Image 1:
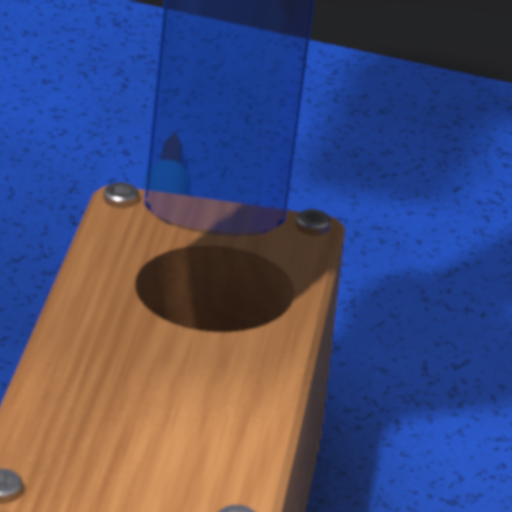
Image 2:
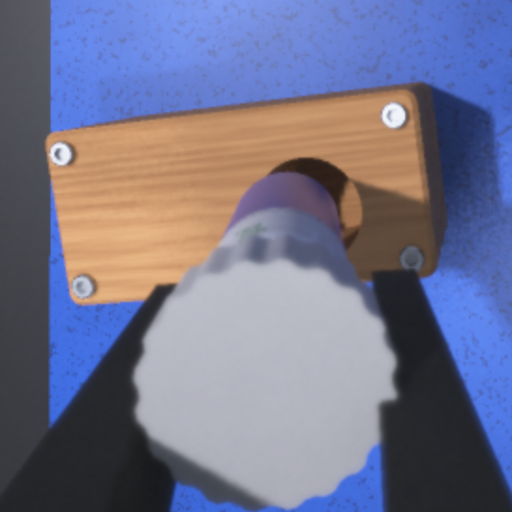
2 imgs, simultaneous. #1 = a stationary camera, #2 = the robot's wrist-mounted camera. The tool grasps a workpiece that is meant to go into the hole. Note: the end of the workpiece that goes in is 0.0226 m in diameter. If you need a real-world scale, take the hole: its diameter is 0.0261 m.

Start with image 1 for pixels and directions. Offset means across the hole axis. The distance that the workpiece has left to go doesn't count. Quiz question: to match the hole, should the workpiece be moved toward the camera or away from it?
Away from it
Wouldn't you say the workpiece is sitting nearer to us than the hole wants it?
Yes
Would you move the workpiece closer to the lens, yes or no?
No
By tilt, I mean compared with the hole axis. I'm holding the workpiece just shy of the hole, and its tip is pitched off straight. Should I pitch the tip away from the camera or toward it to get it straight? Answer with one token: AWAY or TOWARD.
AWAY
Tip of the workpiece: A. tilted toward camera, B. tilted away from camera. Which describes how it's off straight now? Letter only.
A
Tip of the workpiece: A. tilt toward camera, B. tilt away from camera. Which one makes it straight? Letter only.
B
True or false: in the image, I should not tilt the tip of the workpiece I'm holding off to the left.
True
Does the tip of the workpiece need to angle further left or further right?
Further right
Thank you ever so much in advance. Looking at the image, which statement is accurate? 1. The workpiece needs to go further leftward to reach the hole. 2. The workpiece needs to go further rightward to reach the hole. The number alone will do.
2
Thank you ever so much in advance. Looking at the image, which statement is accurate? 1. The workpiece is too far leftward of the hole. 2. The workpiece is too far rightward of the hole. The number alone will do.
1
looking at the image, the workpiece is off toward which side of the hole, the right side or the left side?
the left side
